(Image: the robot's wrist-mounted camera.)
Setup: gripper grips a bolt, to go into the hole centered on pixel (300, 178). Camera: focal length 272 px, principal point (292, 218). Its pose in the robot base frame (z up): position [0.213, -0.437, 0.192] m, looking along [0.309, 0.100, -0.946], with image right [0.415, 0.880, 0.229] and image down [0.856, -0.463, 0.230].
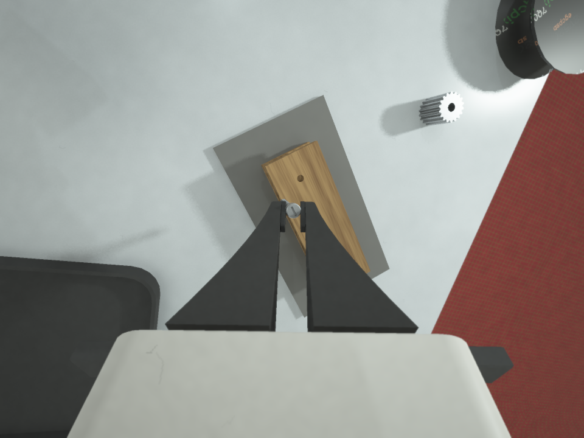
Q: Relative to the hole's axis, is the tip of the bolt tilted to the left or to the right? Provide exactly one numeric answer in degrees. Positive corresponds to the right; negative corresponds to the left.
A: 0
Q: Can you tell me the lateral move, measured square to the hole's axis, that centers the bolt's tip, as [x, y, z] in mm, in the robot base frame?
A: [-5.7, 17.4, 0.0]
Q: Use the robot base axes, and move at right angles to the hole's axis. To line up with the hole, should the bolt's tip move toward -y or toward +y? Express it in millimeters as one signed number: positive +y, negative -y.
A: 17.4
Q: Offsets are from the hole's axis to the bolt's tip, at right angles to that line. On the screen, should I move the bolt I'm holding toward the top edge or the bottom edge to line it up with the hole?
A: top
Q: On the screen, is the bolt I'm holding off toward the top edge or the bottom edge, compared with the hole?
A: bottom
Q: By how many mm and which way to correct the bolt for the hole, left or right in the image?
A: 13.4 mm right
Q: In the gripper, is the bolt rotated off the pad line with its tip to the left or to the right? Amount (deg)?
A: Left, 14°
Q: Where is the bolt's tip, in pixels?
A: (283, 202)
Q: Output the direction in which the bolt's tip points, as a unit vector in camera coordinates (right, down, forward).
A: [-0.23, -0.23, 0.95]
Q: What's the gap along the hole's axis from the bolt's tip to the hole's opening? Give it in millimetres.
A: 11.2 mm
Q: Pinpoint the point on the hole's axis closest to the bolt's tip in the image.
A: (305, 180)
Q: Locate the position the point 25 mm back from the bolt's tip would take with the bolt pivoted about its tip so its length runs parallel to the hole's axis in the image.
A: (293, 210)
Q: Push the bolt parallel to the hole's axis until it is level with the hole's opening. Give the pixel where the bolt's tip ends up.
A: (279, 199)
